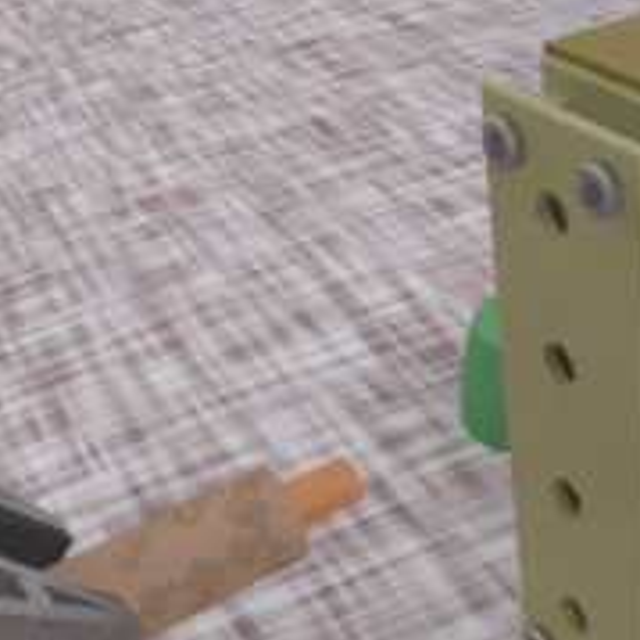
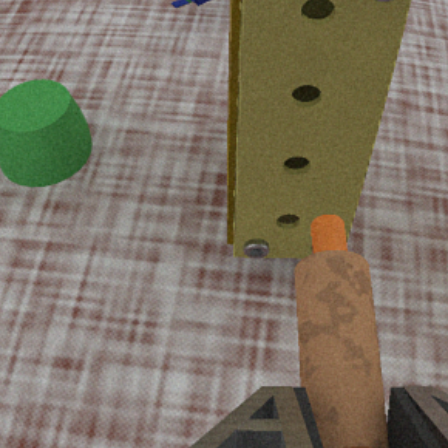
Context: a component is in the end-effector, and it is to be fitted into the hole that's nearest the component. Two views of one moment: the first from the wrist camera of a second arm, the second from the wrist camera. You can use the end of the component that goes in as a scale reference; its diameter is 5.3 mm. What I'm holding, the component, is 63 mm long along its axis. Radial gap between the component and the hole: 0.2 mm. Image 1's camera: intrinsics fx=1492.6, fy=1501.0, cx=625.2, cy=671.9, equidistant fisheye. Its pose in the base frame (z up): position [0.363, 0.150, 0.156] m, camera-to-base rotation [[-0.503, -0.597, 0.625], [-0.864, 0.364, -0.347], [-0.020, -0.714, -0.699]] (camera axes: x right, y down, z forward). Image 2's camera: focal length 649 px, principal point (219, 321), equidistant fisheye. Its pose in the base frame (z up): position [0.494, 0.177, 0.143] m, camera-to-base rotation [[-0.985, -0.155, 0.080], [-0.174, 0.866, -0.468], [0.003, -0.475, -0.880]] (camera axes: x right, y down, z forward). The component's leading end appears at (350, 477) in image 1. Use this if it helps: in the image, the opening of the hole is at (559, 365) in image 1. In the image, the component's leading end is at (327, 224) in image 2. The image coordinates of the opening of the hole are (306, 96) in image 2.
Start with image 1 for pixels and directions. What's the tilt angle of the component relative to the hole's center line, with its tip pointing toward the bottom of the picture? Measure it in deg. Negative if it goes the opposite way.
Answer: 0
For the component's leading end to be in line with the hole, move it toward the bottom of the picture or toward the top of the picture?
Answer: up
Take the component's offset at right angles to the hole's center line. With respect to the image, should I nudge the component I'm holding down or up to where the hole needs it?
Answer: up
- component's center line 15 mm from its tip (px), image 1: (228, 537)
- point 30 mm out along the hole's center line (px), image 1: (337, 470)
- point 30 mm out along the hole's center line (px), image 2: (320, 225)
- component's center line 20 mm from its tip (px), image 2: (338, 337)
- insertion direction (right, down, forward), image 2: [0.01, -0.88, 0.47]
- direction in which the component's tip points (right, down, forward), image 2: [0.01, -0.88, 0.47]
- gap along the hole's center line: 29 mm
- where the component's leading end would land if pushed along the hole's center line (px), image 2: (312, 99)
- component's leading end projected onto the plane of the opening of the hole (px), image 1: (566, 374)
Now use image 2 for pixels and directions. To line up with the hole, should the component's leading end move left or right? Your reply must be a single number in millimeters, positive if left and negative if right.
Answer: 1
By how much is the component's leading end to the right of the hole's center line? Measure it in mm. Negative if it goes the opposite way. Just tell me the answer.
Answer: 1
